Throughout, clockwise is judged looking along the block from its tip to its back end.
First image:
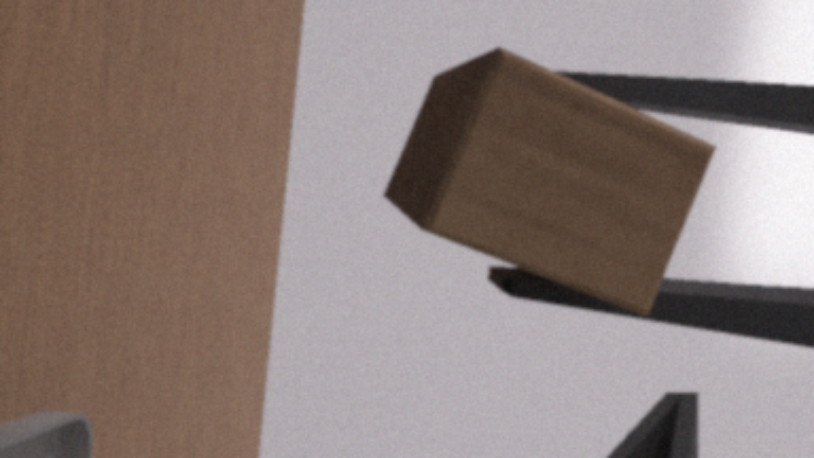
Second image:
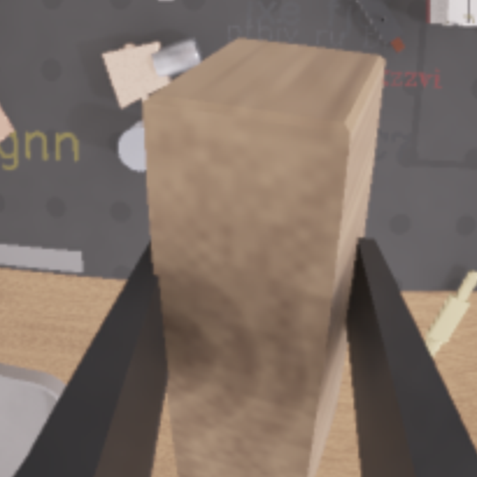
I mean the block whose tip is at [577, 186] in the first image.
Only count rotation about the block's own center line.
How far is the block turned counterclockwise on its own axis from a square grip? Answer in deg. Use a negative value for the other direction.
-16

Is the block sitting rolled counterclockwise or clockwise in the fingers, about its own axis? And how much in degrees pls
Clockwise, 16°
